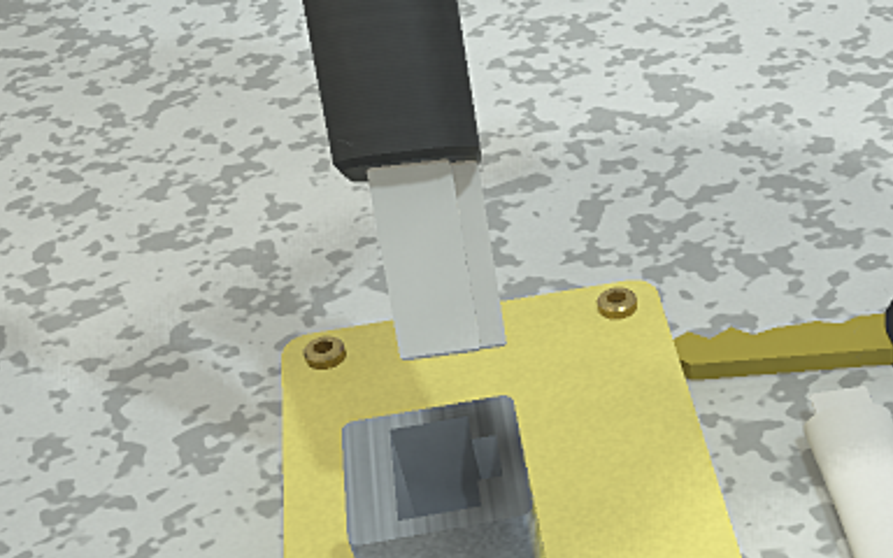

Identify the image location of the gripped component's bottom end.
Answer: (443, 353)

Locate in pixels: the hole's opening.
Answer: (434, 466)

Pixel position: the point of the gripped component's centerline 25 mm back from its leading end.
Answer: (389, 39)

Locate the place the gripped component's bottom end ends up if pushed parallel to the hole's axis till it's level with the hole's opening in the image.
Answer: (457, 410)

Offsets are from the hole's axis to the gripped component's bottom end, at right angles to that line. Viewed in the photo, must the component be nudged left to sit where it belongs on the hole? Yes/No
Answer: Yes

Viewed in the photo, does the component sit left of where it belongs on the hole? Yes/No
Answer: No

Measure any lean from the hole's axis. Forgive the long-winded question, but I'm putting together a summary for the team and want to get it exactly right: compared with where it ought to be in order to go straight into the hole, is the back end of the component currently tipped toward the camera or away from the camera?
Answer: Away

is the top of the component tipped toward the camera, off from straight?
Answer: no

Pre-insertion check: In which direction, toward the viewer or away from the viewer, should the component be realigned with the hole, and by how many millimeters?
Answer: Toward the viewer, 6.8 mm

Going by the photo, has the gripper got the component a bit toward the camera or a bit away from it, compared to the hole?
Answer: A bit away from the camera, 6.8 mm.

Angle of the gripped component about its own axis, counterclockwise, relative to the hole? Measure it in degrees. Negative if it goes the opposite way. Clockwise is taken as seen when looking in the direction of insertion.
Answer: 0
